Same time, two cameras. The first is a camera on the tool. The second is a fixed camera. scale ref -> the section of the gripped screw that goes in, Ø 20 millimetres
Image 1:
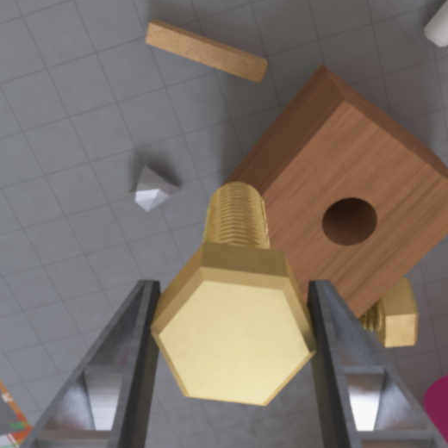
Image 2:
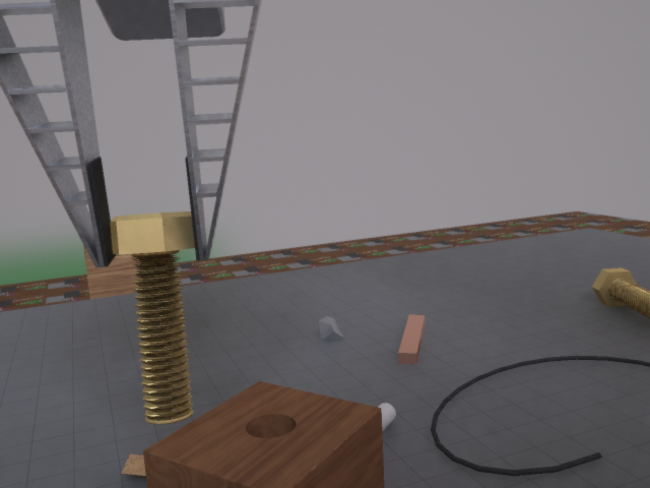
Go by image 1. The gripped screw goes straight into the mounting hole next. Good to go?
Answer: Not yet. Swing the gripped screw's tail end 8° away from the viewer, pivoting on its tip. Shift the gripped screw 38.9 mm to the right and 17.2 mm away from the viewer. Then slide it straight in.
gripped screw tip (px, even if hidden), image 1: [236, 207]
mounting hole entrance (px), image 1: [349, 222]
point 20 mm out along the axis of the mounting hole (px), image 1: [361, 251]
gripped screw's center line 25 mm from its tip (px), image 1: [236, 234]
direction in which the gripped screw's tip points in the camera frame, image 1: [0.01, -0.28, 0.96]
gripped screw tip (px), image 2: [169, 417]
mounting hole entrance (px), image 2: [270, 425]
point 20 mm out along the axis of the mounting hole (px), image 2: [267, 379]
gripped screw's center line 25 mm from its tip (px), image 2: [164, 357]
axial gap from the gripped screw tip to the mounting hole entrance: 3.7 mm
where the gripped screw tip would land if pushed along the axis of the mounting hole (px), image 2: [170, 425]
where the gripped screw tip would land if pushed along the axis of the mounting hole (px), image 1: [236, 202]
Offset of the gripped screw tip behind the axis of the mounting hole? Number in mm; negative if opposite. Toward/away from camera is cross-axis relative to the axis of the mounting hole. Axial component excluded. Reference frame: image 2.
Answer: +13.2
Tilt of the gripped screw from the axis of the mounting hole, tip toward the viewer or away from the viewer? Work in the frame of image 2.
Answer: toward
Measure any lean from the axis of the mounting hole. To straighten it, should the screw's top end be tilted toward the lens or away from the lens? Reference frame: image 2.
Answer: Toward the lens, 8 degrees.
